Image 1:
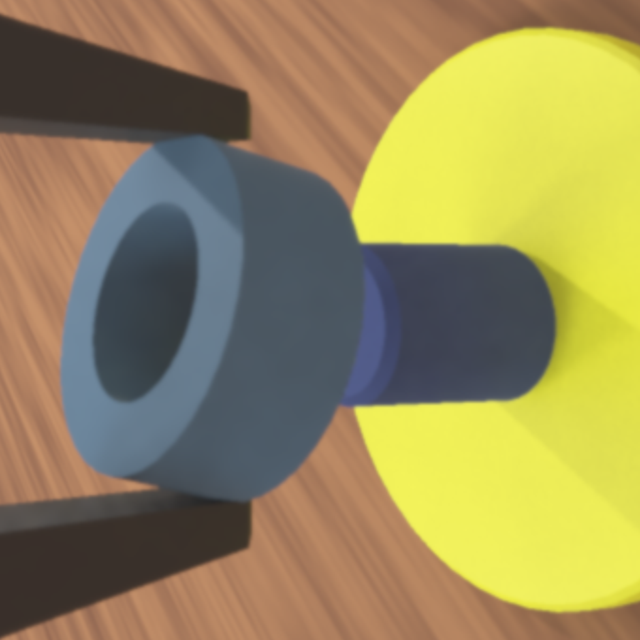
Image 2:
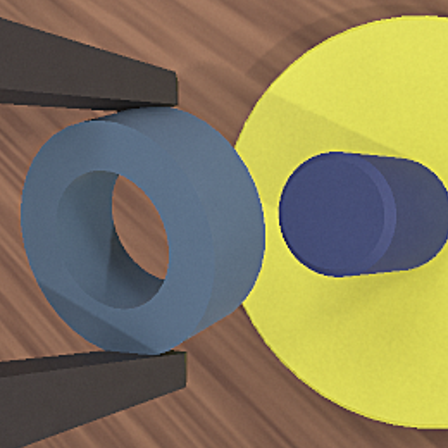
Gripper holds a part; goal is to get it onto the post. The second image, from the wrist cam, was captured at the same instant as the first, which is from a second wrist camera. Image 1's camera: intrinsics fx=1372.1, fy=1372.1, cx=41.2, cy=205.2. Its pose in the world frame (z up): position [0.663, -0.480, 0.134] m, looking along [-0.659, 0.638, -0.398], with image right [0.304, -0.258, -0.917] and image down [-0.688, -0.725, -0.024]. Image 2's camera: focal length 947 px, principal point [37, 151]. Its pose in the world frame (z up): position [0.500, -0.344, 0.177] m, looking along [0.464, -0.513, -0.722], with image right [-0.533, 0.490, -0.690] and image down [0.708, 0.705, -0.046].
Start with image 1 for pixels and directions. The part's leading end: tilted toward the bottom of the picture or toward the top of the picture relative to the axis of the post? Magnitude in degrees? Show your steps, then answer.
Leading end at [257, 332]
10 mm back along its center line: [177, 310]
If it were straight, that would be at [174, 333]
The difference has a component of 23.0 px toward the top of the picture
At about 9.77 px/mm, that's 23.0 / 9.77 = 2.4 mm
Its back end leans asin(2.4 / 10) = 14° that way, so its leading end points toward the bottom of the picture
Final answer: 14° down
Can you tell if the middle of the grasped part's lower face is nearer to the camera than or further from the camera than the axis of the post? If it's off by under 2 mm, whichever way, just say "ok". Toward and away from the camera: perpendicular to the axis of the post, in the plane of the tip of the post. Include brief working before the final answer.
Image 1: leading end at [257, 332], post at [339, 324]
Image 2: leading end at [164, 217], post at [330, 214]
Let g be the gap along the axis, d the offset away from image 1's camera, and s the offset downward in image 1
s ≈ 0.8 mm
In image 1 it looks 8.4 mm out along the axis: 0.81 g + 0.58 d = 8.4
In image 2 it looks 25.1 mm out along the axis: 0.45 g - 0.89 d + 0.06 s = 25.1
Solving: g = 22.4 mm, d = -16.8 mm
Final answer: Nearer
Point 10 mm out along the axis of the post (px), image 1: [270, 325]
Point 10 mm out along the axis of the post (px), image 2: [300, 214]
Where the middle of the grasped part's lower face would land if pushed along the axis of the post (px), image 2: [240, 216]
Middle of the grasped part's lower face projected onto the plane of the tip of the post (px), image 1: [428, 329]
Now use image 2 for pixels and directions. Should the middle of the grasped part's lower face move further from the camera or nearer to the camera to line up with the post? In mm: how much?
16.8 mm nearer
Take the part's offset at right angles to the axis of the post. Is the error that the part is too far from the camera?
Yes
